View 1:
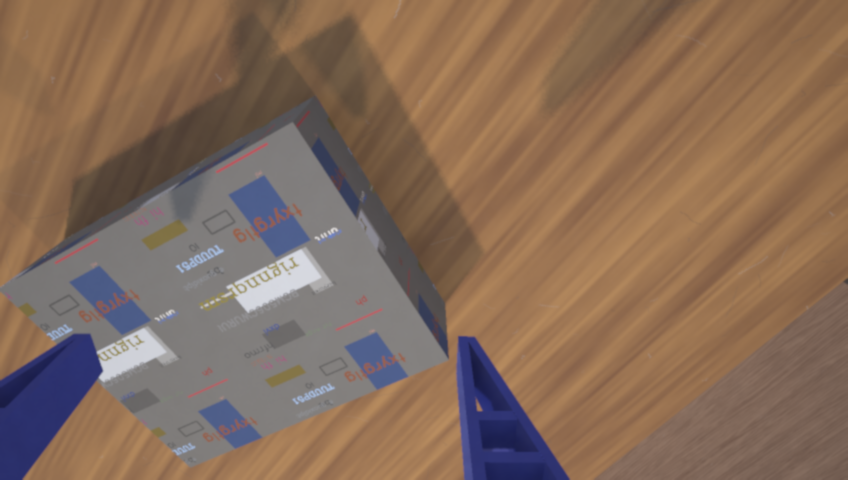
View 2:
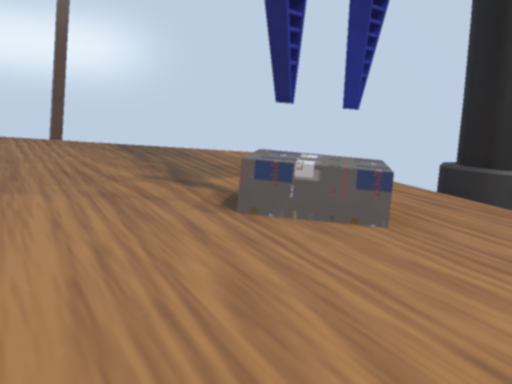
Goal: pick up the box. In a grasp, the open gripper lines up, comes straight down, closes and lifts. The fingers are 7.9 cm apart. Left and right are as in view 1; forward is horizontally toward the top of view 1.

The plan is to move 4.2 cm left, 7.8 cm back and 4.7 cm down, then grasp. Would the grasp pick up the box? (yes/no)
no
